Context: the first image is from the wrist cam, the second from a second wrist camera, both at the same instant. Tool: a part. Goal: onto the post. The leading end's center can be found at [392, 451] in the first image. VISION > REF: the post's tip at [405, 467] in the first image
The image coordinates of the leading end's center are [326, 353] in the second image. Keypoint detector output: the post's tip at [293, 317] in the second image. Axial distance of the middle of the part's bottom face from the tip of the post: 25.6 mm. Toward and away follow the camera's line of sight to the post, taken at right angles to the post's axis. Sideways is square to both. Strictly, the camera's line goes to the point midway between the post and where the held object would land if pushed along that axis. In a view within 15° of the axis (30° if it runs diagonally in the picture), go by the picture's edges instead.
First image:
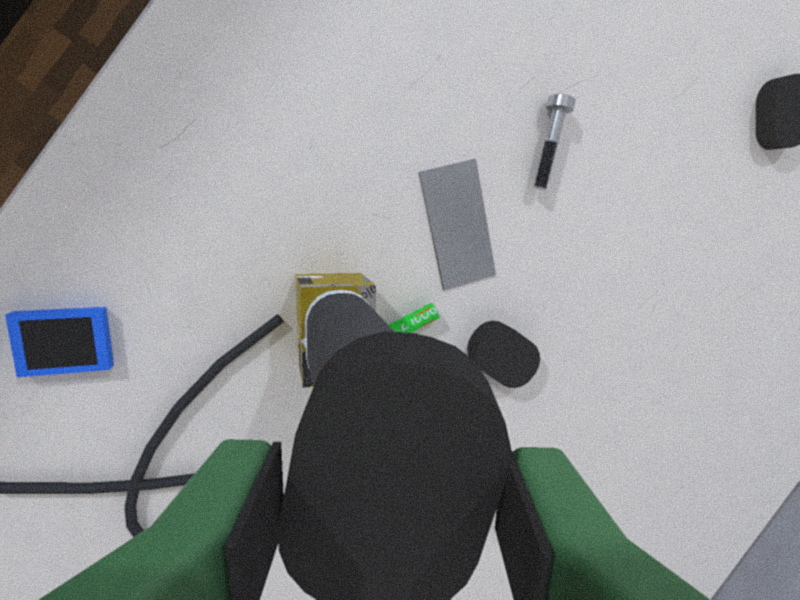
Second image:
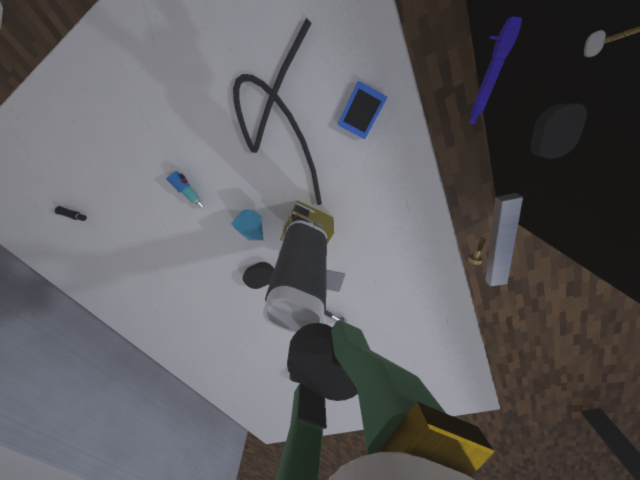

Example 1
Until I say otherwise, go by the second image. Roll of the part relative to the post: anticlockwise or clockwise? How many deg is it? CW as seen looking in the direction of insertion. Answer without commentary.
11 deg clockwise
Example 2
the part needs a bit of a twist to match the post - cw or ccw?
ccw
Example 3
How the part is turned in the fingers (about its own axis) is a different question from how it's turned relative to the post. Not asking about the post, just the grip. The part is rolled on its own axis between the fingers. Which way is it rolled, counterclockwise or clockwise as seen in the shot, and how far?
Clockwise, 11°
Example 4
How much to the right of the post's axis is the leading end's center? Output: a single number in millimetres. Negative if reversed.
23
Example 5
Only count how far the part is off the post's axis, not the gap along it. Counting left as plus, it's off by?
-23 mm
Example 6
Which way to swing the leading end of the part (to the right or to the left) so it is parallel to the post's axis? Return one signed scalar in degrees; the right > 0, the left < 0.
2
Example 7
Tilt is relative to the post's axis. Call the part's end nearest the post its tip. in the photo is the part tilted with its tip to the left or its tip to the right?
left
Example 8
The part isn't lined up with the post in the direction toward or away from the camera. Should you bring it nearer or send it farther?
Farther
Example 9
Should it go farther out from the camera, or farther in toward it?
Farther out from the camera, 2 mm.
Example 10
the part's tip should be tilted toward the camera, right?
yes
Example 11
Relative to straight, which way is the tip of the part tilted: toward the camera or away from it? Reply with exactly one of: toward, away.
away
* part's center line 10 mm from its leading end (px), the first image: [391, 488]
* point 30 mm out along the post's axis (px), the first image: [451, 556]
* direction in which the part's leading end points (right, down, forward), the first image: [0.00, -0.27, 0.96]
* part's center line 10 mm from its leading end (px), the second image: [327, 366]
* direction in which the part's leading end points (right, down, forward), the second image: [0.01, -0.27, 0.96]
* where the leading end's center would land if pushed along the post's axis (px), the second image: [327, 318]
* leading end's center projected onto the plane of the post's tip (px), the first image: [364, 394]
